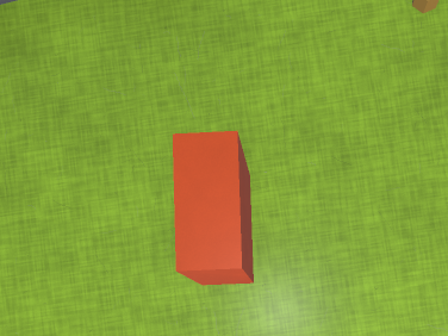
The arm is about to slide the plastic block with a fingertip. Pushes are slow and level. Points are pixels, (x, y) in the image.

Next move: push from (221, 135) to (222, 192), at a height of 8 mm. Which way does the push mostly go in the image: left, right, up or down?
down

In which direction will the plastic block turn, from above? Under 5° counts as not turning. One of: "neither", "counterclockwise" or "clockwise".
neither
